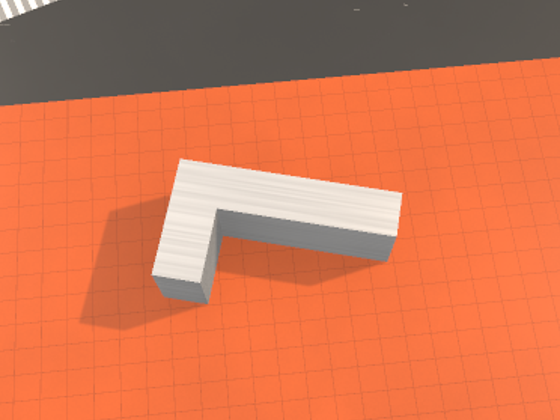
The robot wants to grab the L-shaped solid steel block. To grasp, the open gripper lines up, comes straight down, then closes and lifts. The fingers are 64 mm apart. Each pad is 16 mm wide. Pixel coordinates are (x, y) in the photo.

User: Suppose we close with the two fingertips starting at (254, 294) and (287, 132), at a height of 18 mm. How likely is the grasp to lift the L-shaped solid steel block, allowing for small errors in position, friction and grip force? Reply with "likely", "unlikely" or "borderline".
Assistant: likely
